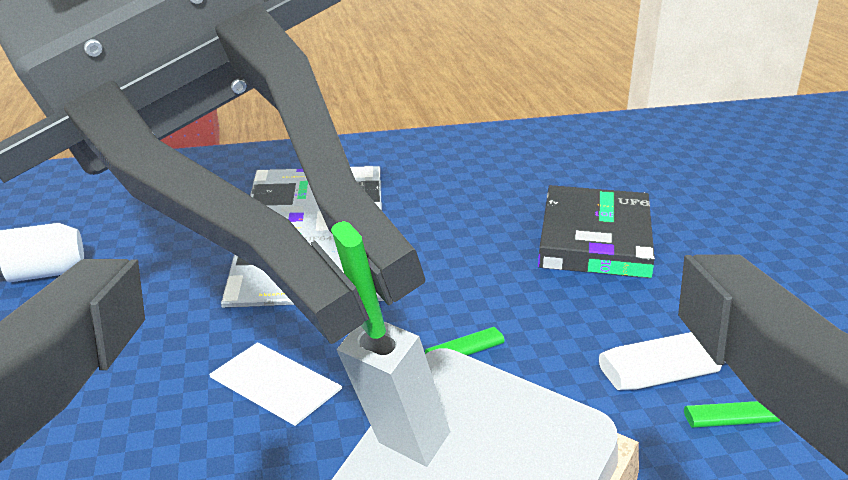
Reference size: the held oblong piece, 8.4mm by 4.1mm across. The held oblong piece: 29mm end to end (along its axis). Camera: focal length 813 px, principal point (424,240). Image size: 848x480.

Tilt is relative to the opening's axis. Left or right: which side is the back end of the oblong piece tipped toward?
Right

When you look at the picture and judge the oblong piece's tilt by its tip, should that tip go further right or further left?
The tip should go further right.

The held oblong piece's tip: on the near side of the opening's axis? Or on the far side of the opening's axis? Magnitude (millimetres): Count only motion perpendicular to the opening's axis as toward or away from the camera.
3 mm to the near side

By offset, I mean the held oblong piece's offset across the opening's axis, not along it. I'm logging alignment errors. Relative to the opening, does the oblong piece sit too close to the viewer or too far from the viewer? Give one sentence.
It sits too close to the viewer.

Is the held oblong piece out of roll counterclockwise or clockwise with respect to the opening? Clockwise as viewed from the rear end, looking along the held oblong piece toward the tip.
clockwise

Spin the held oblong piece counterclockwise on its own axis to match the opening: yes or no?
yes

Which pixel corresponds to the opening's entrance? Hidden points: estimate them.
(377,341)

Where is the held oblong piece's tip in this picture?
(371,325)

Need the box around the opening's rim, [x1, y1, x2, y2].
[359, 329, 395, 354]

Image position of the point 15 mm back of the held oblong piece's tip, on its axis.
(359,280)

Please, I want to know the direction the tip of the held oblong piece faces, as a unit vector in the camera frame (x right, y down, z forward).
[0.13, 0.71, 0.69]

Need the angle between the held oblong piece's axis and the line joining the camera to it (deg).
41

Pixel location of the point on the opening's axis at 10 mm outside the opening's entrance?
(366,315)

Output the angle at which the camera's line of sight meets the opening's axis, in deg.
40

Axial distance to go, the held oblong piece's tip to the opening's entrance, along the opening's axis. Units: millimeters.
10 mm

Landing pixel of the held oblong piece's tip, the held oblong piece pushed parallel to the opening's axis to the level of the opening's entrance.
(381,350)
